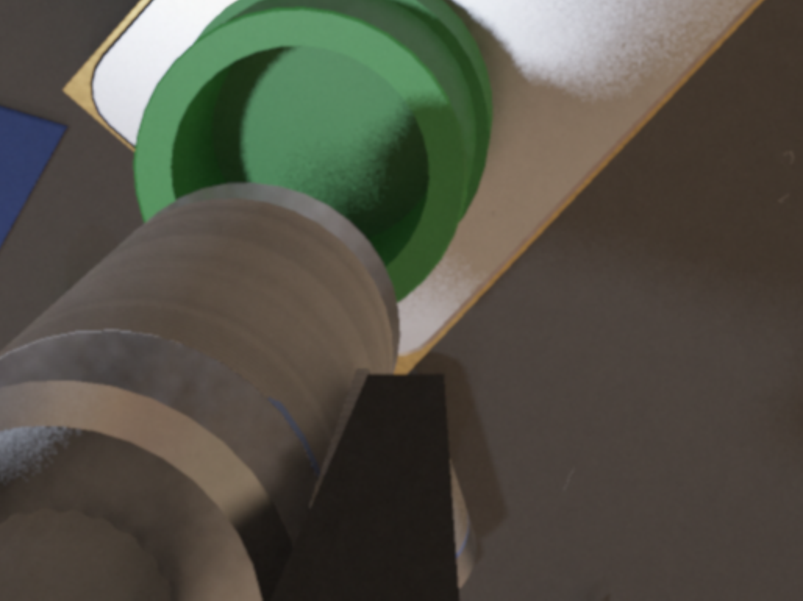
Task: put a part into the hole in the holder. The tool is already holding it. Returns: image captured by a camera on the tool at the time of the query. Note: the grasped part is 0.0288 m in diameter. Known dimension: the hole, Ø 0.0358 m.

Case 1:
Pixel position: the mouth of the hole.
[300, 173]
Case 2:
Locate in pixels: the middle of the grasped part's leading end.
[256, 321]
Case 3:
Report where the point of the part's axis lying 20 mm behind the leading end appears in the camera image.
[203, 401]
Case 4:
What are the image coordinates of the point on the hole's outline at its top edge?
[296, 45]
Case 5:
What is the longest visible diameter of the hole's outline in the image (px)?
260
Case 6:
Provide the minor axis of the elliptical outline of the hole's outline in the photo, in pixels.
248
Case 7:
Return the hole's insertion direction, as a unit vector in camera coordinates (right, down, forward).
[0.00, -0.16, 0.99]
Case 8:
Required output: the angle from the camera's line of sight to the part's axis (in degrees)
23
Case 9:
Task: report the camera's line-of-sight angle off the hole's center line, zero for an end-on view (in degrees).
17
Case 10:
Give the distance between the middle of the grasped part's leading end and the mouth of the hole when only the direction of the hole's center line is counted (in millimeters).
58.3
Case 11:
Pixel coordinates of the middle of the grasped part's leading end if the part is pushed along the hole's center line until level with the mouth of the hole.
[341, 173]
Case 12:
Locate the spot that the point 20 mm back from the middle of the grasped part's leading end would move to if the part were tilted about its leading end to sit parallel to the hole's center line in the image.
[207, 404]
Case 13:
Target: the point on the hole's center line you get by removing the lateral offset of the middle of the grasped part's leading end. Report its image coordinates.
[197, 320]
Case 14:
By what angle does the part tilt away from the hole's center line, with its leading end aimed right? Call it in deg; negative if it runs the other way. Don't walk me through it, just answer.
1
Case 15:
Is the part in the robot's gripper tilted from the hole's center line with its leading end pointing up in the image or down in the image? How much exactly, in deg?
1 degree down
